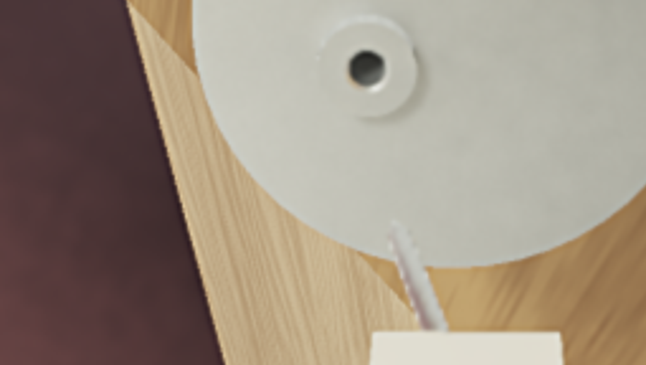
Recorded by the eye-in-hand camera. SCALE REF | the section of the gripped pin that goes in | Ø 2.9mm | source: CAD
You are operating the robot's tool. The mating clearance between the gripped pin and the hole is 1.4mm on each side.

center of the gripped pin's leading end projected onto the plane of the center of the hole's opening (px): (396, 71)
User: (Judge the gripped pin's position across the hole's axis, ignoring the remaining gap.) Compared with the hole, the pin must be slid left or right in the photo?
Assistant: Left
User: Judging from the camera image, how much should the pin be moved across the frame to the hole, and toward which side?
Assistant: 4.3 mm toward the left
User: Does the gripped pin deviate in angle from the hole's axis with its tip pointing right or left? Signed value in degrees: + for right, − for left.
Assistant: -10
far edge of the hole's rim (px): (366, 88)
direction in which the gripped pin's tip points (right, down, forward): [-0.21, -0.51, 0.84]
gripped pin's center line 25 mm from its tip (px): (429, 315)
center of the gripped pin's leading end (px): (393, 221)
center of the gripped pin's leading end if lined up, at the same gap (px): (358, 220)
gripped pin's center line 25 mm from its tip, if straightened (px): (391, 316)
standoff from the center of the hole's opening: 52.1 mm
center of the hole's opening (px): (367, 70)
